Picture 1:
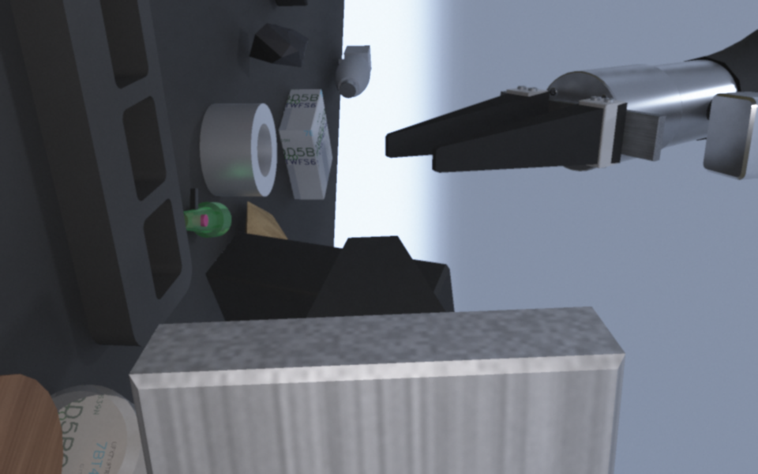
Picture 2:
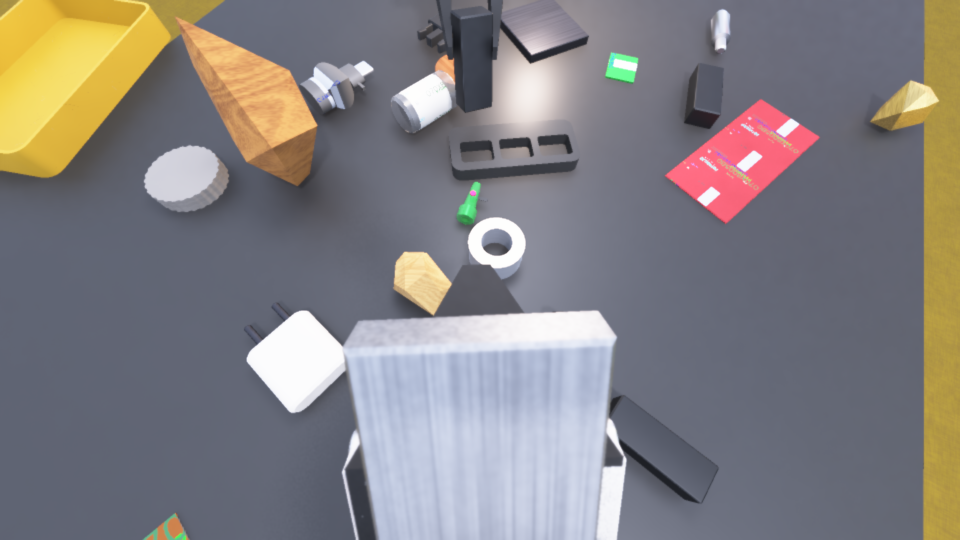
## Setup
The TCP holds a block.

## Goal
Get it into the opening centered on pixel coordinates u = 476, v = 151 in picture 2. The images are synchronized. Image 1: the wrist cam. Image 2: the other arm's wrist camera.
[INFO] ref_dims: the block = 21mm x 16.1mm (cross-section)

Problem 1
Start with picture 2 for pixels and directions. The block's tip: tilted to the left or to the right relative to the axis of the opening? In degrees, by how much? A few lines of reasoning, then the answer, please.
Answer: Tip at (474, 105)
50 mm back along its center line: (471, 22)
If it were straight, that would be at (474, 34)
The difference has a component of 2.9 px to the left
At about 1.71 px/mm, that's 2.9 / 1.71 = 1.7 mm
Its tail end leans asin(1.7 / 50) = 2° that way, so its tip points to the right
Answer: 2° right

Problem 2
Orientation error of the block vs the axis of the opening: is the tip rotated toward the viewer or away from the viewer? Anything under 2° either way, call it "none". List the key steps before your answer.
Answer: Tip at (474, 105)
50 mm back along its center line: (471, 22)
If it were straight, that would be at (474, 34)
The difference has a component of 15.6 px away from the viewer
At about 1.1 px/mm, that's 15.6 / 1.1 = 14.2 mm
Its tail end leans asin(14.2 / 50) = 16° that way, so its tip points toward the viewer
Answer: toward

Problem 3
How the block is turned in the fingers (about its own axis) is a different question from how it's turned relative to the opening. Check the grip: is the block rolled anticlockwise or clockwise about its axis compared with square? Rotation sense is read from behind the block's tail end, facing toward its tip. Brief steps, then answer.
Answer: Across its tip, its midline runs from (461, 108) to (486, 102)
Square in the fingers, that would run from (460, 106) to (487, 105)
So it's rolled about 21° anticlockwise
Answer: anticlockwise

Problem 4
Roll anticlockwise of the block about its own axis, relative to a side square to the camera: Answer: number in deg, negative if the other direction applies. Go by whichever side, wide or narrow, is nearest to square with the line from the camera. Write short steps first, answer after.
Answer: Across its tip, its midline runs from (461, 108) to (486, 102)
Square to the camera, that would run from (460, 105) to (487, 105)
So it's rolled about 23° anticlockwise
Answer: 23

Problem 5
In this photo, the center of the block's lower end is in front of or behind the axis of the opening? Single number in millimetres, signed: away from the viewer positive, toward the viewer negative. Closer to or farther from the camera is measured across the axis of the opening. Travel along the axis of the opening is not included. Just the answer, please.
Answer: 17.7

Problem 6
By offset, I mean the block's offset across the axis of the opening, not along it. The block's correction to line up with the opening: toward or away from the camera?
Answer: Toward

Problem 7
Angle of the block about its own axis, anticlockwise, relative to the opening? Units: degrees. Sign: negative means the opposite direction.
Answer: 17

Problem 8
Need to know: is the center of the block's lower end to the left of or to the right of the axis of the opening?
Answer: left

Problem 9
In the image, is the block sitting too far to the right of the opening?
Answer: No
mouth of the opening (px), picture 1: (163, 248)
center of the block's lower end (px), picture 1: (232, 281)
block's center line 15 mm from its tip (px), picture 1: (283, 291)
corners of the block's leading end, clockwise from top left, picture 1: (235, 234), (255, 288), (228, 328), (205, 273)
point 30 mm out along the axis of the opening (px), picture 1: (268, 250)
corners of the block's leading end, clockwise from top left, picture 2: (457, 104), (482, 98), (490, 107), (465, 112)
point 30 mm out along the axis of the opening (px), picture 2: (477, 119)
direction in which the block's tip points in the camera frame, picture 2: [0.02, 0.66, 0.75]
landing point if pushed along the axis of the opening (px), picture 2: (473, 132)
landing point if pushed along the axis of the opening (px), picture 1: (136, 279)

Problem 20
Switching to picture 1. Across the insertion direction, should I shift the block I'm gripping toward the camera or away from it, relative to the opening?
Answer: I should shift it away from the camera.

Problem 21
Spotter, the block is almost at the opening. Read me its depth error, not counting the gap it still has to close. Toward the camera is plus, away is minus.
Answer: +15.8 mm
